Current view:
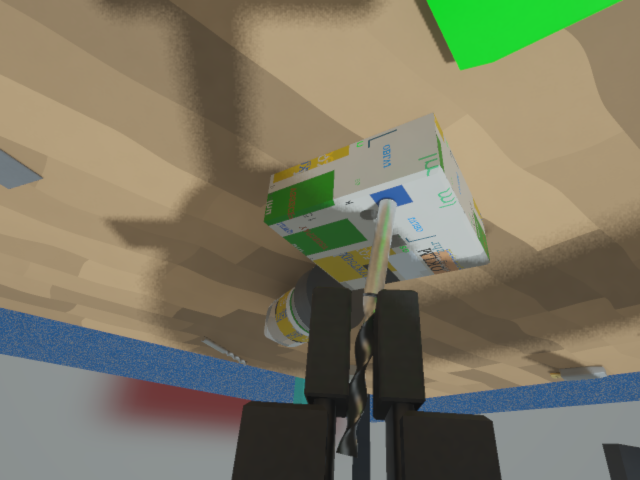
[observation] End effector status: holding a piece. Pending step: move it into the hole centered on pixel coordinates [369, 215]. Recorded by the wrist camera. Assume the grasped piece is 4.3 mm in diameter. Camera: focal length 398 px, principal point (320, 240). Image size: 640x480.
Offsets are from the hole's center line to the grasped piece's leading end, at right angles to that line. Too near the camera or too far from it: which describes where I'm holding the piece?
Too near the camera.
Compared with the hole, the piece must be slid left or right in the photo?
Left
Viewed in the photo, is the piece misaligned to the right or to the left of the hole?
Right
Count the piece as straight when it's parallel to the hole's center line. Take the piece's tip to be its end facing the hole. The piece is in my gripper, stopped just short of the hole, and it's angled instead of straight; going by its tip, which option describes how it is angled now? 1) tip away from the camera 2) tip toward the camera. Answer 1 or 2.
2
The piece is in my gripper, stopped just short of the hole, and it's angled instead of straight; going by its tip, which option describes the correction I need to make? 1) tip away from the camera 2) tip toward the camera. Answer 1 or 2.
1
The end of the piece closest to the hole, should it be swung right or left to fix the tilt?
It should be swung left.
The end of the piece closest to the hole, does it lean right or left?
It leans right.
